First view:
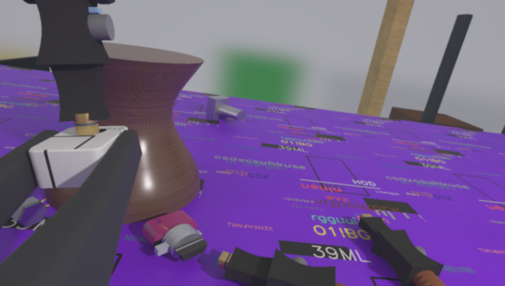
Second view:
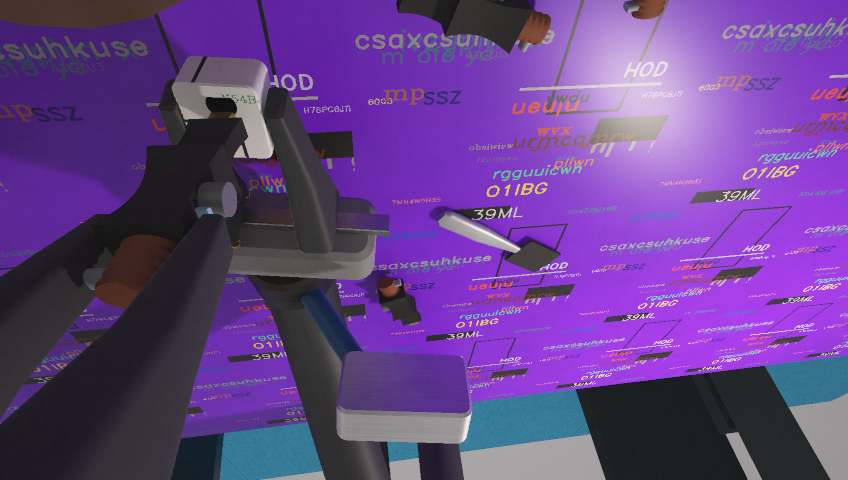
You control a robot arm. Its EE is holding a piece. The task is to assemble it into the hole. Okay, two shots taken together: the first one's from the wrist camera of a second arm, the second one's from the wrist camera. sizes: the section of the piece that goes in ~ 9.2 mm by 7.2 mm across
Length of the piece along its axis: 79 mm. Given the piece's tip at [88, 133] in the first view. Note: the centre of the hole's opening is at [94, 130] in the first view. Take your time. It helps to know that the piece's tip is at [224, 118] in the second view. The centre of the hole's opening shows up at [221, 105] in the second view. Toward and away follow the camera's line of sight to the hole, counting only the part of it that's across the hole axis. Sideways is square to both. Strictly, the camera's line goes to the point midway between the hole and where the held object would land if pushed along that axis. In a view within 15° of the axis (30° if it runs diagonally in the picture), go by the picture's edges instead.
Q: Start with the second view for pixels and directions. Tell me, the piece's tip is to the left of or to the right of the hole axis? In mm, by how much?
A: right, 2 mm
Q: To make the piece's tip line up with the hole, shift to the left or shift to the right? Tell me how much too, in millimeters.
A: left, 2 mm
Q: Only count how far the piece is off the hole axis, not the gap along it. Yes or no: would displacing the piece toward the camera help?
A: Yes
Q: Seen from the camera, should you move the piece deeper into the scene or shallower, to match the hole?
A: Shallower
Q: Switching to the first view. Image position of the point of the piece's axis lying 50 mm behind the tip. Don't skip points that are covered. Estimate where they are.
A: [69, 12]
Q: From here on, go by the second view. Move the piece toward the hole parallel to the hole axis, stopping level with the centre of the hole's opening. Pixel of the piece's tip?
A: [224, 117]
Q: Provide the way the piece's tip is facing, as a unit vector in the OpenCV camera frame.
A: [0.02, -0.71, 0.70]
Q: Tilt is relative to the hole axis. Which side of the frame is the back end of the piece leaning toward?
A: Left
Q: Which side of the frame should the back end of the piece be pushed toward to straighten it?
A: Right
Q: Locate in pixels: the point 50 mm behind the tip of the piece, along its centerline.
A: [170, 214]
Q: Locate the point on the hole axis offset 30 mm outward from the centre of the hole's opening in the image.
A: [195, 166]
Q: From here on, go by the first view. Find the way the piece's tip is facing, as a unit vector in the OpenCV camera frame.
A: [0.03, 0.97, 0.22]
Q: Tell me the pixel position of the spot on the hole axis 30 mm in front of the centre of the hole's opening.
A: [81, 63]
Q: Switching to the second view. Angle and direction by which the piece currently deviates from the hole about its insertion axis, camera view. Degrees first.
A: 5° counterclockwise
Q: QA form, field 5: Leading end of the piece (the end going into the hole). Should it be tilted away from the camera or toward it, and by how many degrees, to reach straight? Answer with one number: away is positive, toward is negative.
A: -5°
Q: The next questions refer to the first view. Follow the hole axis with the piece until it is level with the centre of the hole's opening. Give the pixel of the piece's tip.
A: [88, 134]
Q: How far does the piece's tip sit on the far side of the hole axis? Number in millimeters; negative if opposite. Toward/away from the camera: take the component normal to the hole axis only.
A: -4
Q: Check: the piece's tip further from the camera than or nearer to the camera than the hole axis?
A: nearer
